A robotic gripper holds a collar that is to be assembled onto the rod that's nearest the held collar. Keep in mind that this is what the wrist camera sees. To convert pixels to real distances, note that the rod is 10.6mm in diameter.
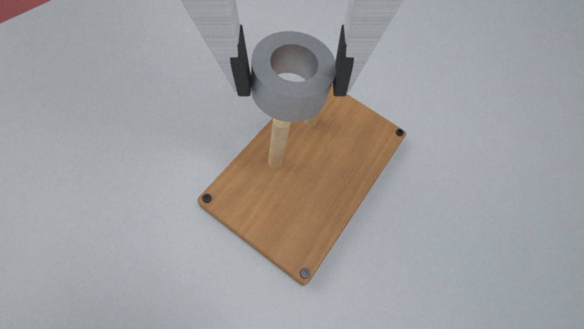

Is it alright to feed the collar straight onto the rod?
Yes. It's lined up and straight, so push it straight on.
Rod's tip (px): (282, 120)
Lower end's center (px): (289, 90)
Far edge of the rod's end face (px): (283, 113)
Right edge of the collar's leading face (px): (326, 96)
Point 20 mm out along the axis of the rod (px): (285, 100)
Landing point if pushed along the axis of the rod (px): (283, 121)
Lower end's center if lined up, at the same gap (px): (287, 89)
